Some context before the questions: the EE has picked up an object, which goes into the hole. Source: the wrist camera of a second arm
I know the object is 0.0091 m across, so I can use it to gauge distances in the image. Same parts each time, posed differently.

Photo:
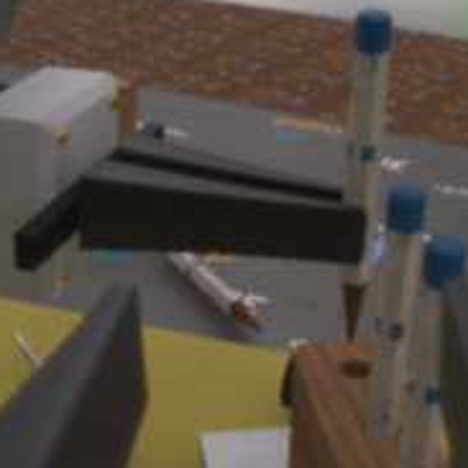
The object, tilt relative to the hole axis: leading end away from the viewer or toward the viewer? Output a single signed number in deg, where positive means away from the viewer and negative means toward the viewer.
4
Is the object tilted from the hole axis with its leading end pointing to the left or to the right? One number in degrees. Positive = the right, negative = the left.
1
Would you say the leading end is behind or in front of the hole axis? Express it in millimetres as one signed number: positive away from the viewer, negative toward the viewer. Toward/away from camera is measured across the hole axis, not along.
0.7
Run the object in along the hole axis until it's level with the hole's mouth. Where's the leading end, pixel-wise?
(348, 366)
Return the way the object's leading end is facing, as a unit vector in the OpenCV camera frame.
[-0.06, 0.84, 0.53]

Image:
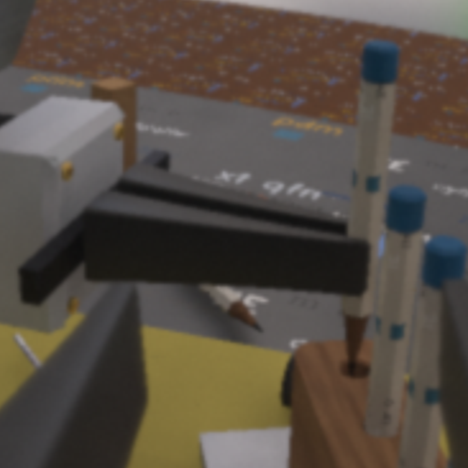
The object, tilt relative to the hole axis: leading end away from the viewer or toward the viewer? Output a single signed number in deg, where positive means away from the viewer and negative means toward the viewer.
0
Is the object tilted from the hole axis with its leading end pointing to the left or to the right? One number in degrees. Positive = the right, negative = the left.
0
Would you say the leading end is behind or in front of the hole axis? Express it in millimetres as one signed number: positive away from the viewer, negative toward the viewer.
-4.4
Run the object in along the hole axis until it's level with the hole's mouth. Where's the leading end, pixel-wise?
(350, 376)
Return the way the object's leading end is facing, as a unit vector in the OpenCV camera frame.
[-0.08, 0.88, 0.47]

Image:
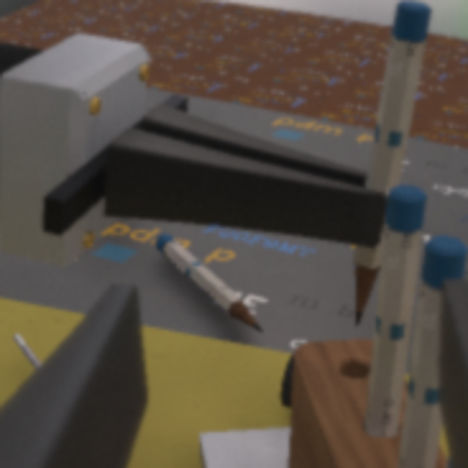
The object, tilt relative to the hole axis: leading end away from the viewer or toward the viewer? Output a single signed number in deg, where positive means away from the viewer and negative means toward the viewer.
1
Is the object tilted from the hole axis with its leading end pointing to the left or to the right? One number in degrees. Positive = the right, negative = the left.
-4
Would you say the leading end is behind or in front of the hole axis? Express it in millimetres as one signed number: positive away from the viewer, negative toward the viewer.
8.4
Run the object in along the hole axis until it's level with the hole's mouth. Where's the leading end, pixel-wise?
(354, 353)
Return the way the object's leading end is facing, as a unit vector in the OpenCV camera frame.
[-0.15, 0.86, 0.49]
